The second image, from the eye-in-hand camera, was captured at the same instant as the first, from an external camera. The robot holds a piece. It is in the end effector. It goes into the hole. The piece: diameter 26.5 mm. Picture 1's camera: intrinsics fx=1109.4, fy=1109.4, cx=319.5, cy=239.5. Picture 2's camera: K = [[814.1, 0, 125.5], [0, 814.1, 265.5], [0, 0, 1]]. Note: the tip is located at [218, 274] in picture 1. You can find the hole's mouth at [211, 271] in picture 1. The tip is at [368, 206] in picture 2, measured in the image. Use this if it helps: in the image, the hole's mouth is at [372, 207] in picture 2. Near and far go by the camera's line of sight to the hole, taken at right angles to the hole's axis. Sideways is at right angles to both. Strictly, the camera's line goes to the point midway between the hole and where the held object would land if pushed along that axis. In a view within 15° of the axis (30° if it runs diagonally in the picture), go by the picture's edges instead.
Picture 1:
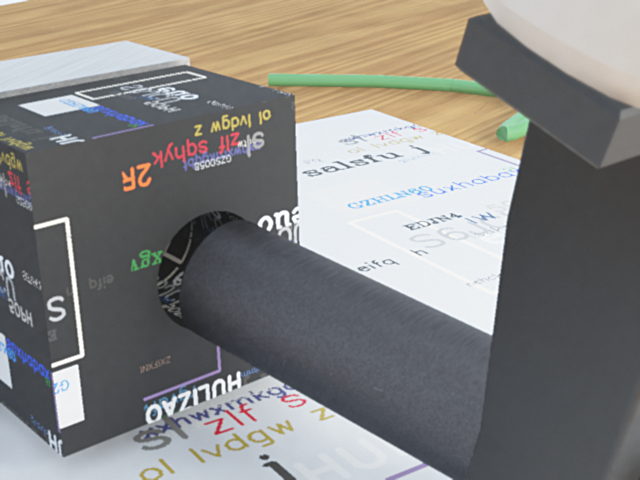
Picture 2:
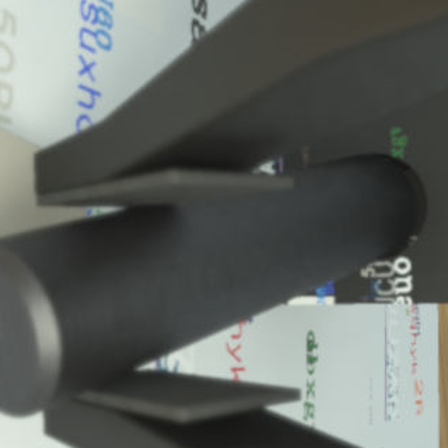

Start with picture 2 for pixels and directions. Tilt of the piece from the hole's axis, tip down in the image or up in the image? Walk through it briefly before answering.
Tip at [368, 206]
50 mm back along its center line: [256, 244]
If it were straight, that would be at [285, 196]
The difference has a component of 51.4 px down in the image
At about 4.99 px/mm, that's 51.4 / 4.99 = 10.3 mm
Its back end leans asin(10.3 / 50) = 12° that way, so its tip points up in the image
Answer: up
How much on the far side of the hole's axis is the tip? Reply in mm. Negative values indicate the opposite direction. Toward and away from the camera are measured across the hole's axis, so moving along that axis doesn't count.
0.0
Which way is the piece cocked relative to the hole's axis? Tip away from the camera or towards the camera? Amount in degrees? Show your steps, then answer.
Tip at [368, 206]
50 mm back along its center line: [256, 244]
If it were straight, that would be at [285, 196]
The difference has a component of 25.2 px away from the camera
At about 4.57 px/mm, that's 25.2 / 4.57 = 5.5 mm
Its back end leans asin(5.5 / 50) = 6° that way, so its tip points towards the camera
Answer: 6° towards
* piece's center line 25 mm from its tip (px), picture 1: [306, 320]
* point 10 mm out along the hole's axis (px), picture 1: [238, 285]
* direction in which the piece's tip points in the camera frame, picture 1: [-0.76, -0.35, 0.55]
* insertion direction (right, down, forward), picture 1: [-0.63, -0.27, 0.73]
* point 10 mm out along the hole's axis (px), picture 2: [358, 205]
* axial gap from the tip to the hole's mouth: 2.8 mm
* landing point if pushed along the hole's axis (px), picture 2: [372, 207]
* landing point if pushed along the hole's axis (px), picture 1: [211, 271]
